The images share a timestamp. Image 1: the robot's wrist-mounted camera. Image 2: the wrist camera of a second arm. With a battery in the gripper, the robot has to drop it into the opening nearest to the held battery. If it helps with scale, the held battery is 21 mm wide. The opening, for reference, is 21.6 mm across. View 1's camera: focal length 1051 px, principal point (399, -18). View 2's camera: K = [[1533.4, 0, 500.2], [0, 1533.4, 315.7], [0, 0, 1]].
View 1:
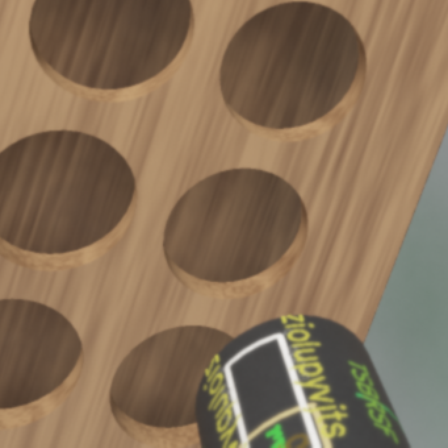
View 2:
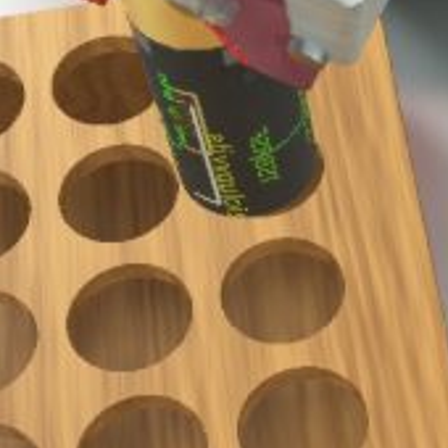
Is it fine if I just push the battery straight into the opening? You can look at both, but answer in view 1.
Yes. It's lined up and straight, so push it straight in.
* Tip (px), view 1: (285, 392)
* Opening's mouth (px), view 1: (237, 234)
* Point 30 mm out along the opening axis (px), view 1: (275, 356)
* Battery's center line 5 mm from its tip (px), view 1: (294, 421)
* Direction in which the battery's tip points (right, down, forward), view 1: [-0.30, -0.28, 0.91]
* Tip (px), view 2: (248, 161)
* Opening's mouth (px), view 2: (282, 289)
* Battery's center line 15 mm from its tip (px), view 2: (232, 99)
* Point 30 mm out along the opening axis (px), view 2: (256, 189)
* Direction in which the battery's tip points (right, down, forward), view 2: [0.01, 0.50, 0.86]
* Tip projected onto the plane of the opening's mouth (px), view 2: (281, 289)
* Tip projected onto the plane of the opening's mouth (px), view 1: (236, 233)
